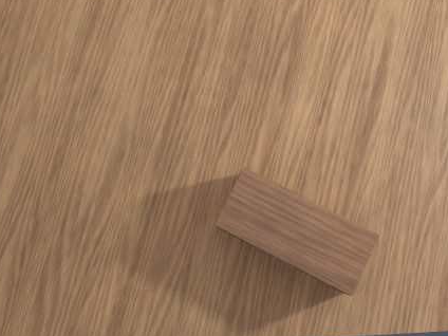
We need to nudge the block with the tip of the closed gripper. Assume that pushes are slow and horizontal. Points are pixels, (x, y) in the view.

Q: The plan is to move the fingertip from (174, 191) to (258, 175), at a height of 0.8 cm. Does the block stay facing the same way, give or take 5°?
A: No
